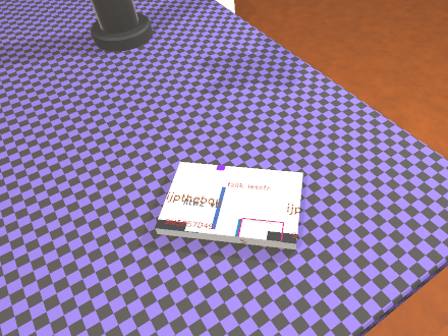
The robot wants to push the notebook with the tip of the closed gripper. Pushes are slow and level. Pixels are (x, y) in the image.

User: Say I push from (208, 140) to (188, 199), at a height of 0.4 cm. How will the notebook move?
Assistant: It slides, and turns counterclockwise by about 30° (seen from above).
